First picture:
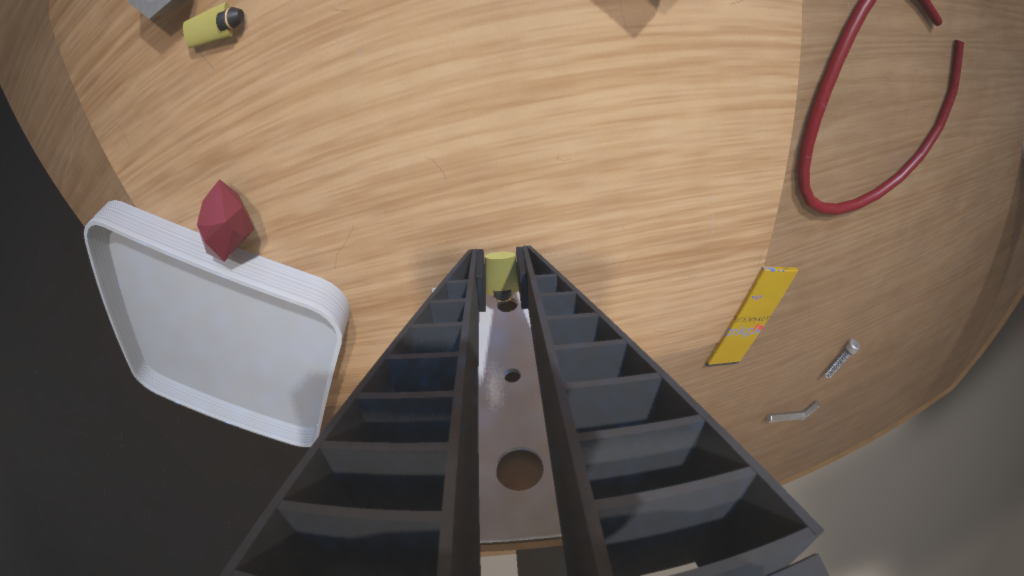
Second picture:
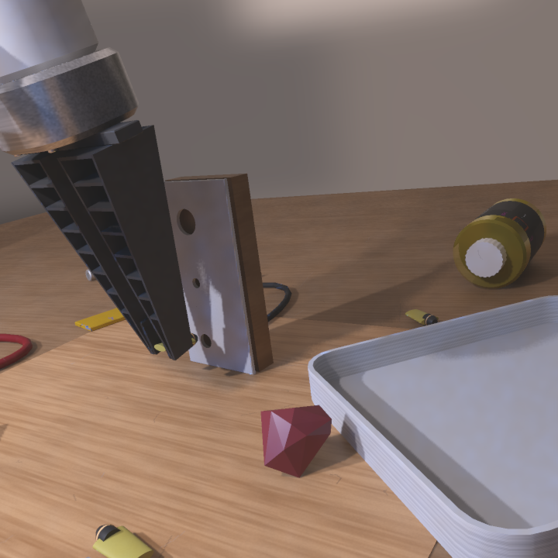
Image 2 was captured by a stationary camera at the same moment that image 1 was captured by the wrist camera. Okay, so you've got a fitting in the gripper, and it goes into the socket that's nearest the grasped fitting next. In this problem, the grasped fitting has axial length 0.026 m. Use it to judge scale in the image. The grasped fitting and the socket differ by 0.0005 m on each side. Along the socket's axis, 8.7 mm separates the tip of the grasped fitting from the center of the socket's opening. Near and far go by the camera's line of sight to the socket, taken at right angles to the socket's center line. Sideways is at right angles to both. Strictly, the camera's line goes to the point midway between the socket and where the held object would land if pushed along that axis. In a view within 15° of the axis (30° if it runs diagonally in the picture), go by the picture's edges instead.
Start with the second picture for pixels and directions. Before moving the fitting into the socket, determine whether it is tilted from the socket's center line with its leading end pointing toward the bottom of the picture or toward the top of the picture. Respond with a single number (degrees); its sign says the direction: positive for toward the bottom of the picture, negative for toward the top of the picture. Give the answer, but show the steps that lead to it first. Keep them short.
Leading end at [195, 338]
20 mm back along its center line: [168, 345]
If it were straight, that would be at [170, 350]
The difference has a component of 5.5 px toward the top of the picture
At about 1.74 px/mm, that's 5.5 / 1.74 = 3.2 mm
Its rear end leans asin(3.2 / 20) = 9° that way, so its leading end points toward the bottom of the picture
Answer: 9

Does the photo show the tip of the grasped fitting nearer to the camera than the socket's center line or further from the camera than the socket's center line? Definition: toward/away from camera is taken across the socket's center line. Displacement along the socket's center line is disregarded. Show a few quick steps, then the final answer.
The second picture: leading end at [195, 338], socket at [205, 341]
The first picture: leading end at [502, 299], socket at [507, 304]
Let g be the gap along the axis, d the offset away from the second picture's camera, and s the offset downward in the second picture
s ≈ -4.3 mm
In the second picture it looks 4.6 mm out along the axis: 0.78 g + 0.63 d = 4.6
In the first picture it looks -1.4 mm across the axis (right is positive): 0.92 d - 0.38 s = -1.4
Solving: g = 8.6 mm, d = -3.3 mm
Answer: nearer
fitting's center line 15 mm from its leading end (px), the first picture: [501, 275]
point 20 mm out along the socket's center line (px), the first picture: [502, 269]
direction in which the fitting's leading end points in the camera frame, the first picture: [0.01, 0.64, 0.77]
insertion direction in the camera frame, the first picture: [0.08, 0.73, 0.67]
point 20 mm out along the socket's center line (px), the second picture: [182, 353]
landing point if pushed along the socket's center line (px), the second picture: [205, 333]
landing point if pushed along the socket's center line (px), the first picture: [505, 313]
